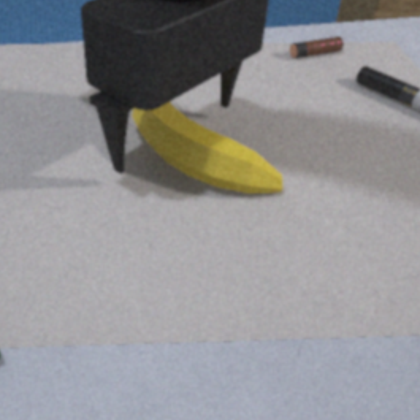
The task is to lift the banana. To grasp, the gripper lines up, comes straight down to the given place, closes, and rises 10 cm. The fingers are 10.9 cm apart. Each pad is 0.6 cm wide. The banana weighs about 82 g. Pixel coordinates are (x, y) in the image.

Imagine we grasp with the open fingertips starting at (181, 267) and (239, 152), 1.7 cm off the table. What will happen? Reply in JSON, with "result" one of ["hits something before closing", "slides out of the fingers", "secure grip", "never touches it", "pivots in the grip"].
{"result": "hits something before closing"}
